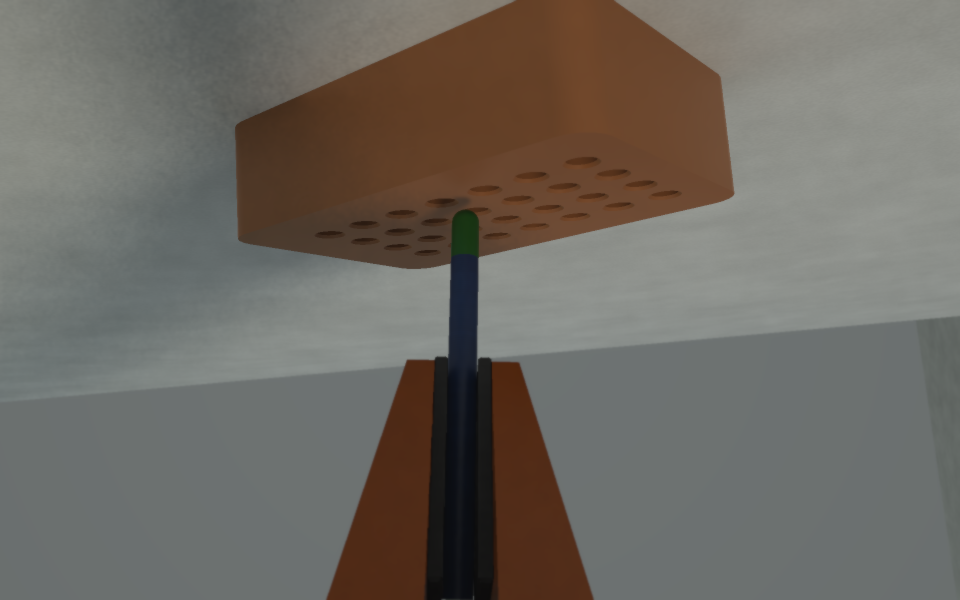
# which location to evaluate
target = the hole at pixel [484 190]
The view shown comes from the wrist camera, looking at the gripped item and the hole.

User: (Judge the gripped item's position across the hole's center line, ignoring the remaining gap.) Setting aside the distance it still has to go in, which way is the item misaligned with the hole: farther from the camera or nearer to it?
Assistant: Farther
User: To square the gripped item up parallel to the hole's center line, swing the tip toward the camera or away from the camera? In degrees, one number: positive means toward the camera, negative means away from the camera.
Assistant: 12
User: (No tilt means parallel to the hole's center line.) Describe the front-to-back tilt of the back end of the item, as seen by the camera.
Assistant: Leaning toward the camera
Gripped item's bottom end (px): [465, 211]
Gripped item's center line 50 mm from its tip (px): [459, 531]
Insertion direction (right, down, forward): [-0.07, -0.99, 0.15]
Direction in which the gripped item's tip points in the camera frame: [0.01, -0.94, 0.35]
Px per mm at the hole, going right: 6.3
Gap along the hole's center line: 2.7 mm
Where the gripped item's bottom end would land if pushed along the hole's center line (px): [464, 195]
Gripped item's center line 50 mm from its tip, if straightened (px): [487, 530]
